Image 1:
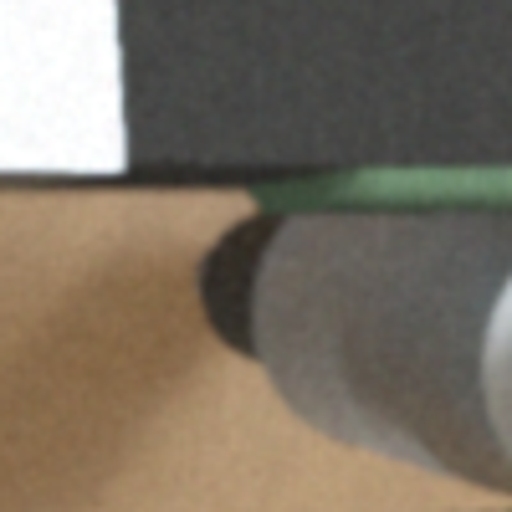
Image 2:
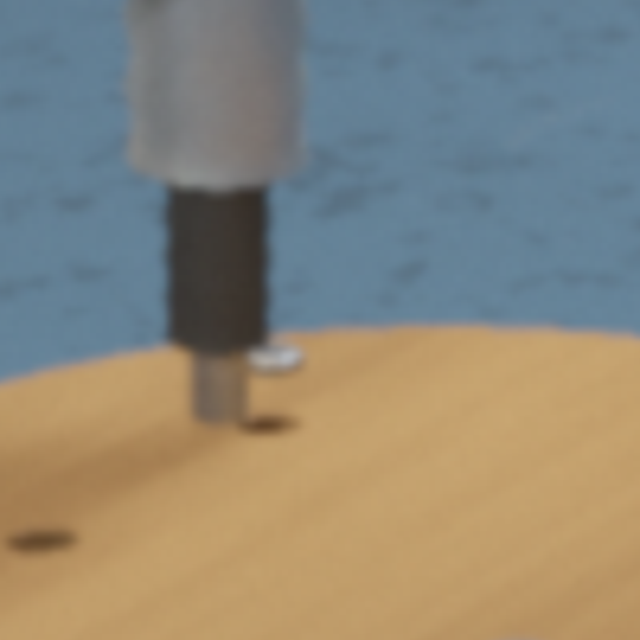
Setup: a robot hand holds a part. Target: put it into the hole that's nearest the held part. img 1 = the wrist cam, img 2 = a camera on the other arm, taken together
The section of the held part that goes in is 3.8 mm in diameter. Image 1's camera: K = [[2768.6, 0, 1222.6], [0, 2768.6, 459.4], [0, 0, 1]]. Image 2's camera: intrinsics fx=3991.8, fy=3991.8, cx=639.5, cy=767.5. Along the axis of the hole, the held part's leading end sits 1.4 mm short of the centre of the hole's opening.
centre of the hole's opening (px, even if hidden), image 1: [292, 244]
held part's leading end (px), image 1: [233, 277]
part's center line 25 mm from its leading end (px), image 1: [464, 330]
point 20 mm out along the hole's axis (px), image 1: [452, 230]
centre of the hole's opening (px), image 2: [268, 424]
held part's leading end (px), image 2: [219, 414]
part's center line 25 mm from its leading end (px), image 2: [217, 45]
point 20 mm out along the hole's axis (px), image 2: [252, 125]
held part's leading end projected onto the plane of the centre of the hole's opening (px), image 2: [220, 434]
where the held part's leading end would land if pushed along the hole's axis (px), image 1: [223, 278]
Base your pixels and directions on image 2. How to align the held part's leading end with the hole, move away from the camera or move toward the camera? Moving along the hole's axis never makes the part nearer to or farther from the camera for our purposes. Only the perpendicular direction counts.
away
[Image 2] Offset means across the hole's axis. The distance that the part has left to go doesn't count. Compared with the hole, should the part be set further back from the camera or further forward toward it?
Further back
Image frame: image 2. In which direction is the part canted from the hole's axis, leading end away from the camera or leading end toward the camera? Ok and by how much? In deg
away, 6°
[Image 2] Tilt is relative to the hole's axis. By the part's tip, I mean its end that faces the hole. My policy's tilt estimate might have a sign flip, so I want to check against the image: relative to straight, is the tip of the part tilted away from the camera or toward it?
The tip is tilted away from the camera.
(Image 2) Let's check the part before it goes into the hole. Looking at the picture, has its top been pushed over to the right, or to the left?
Right
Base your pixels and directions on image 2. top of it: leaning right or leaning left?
right
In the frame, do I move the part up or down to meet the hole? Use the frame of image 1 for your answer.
up
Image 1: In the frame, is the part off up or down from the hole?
down
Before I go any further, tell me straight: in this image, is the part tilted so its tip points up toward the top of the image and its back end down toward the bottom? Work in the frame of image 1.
Yes
